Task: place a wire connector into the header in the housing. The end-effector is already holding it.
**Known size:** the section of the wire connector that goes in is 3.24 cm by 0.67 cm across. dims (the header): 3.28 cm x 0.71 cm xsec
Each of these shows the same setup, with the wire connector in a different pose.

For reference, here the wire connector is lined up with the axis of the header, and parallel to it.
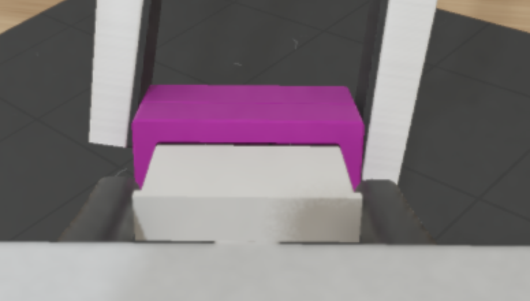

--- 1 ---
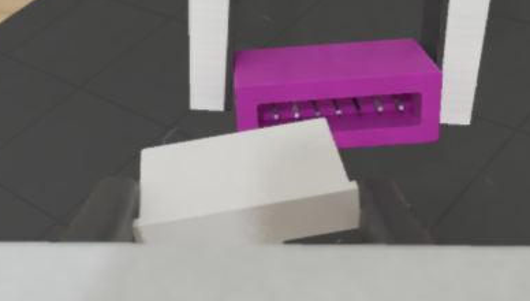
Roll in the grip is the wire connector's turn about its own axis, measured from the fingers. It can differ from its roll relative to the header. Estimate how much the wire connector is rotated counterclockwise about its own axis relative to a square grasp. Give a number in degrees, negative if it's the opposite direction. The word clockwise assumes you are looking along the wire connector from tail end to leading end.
+9
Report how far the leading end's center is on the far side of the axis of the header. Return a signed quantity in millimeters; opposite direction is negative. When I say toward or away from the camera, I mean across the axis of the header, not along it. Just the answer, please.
-6
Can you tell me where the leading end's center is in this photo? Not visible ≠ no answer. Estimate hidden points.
[236, 149]
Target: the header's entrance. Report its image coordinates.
[339, 114]
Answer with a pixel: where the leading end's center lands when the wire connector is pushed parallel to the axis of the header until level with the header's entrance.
[233, 110]

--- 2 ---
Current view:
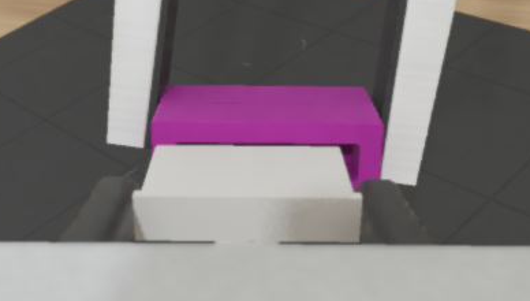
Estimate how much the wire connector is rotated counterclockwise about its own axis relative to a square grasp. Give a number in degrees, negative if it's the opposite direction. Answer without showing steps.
0
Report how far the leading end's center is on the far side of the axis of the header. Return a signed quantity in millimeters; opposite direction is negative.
0
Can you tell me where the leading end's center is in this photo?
[247, 163]
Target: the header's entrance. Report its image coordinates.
[267, 162]
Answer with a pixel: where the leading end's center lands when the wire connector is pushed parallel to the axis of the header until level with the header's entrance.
[247, 162]

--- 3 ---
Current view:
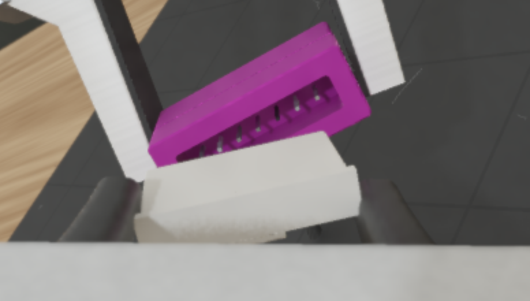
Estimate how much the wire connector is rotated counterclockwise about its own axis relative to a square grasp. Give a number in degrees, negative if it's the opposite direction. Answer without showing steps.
+12
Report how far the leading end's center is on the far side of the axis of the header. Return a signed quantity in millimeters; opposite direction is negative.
+3
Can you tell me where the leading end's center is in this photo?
[238, 168]
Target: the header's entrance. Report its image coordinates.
[258, 132]
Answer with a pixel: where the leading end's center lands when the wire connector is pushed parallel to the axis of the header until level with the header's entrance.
[239, 148]

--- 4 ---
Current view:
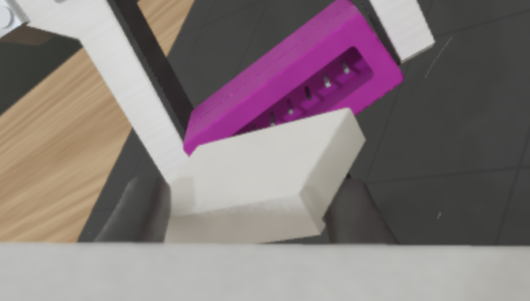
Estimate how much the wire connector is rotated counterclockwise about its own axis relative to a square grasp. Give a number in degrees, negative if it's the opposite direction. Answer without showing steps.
+31
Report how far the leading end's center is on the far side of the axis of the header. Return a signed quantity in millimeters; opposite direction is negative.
+2
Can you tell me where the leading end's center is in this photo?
[276, 143]
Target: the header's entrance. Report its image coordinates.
[291, 114]
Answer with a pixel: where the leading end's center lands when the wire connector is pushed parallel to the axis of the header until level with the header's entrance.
[275, 124]
